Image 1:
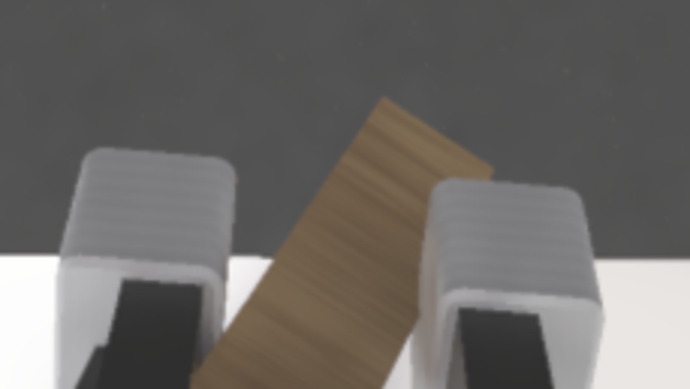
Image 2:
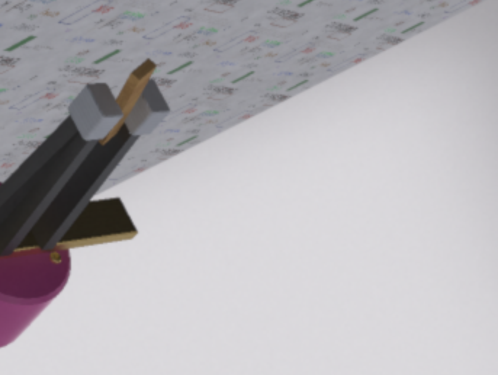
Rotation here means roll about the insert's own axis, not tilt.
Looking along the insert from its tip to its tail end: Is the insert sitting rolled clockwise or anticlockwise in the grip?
anticlockwise
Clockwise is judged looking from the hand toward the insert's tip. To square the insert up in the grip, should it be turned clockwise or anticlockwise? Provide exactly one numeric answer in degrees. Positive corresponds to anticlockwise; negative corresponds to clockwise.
24
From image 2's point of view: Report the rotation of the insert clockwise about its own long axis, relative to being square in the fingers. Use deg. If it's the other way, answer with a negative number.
-24
